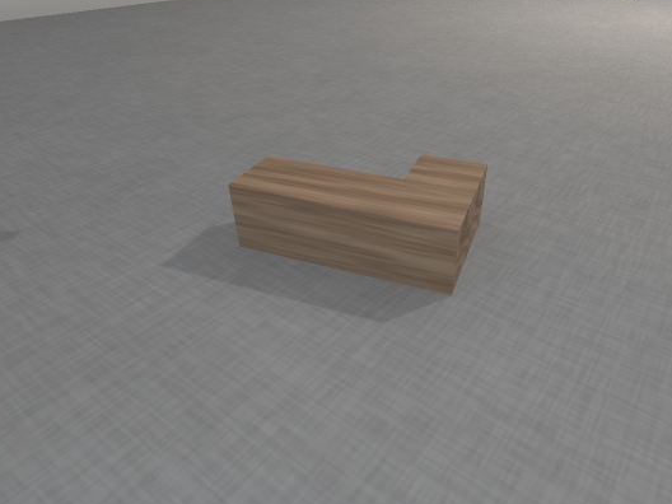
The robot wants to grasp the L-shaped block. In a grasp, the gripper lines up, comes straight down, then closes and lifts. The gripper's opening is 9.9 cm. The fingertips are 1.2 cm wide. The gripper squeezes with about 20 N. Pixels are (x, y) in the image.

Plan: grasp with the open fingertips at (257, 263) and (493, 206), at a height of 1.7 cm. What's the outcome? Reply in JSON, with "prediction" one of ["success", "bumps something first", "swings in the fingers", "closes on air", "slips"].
{"prediction": "slips"}
